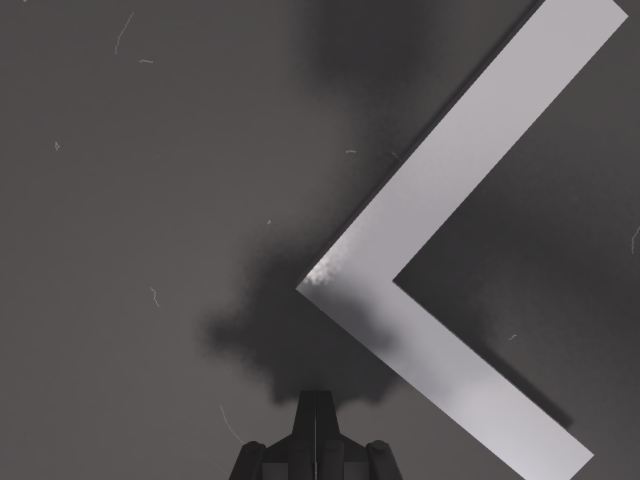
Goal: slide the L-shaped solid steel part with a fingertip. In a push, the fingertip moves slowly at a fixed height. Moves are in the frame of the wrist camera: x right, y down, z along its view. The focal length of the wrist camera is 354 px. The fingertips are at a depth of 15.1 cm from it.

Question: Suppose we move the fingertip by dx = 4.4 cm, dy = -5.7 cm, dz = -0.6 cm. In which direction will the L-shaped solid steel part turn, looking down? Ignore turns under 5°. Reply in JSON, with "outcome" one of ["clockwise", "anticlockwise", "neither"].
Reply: {"outcome": "neither"}

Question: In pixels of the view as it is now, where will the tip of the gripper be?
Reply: [423, 278]

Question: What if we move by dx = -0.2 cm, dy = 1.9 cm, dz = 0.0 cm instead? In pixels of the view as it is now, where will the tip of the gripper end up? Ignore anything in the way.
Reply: [310, 455]

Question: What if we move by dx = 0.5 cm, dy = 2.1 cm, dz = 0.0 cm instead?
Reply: [327, 458]
